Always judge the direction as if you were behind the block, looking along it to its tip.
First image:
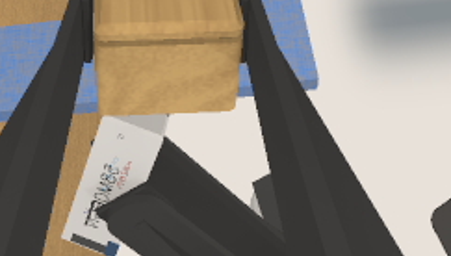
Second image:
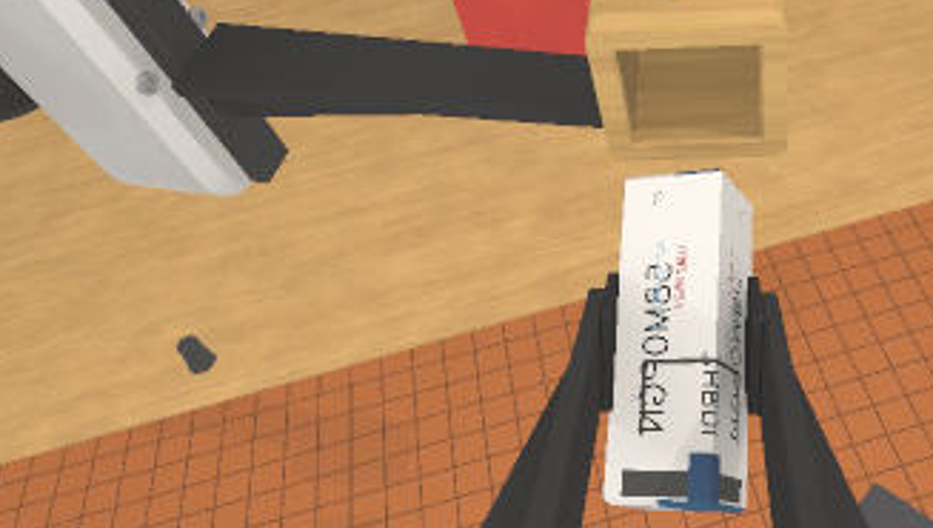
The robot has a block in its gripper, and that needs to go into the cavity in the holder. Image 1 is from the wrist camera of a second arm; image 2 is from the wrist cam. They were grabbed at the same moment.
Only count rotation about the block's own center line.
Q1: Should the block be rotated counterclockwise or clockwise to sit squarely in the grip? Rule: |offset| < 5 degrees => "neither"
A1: clockwise
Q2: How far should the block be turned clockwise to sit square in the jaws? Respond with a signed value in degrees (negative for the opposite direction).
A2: +21
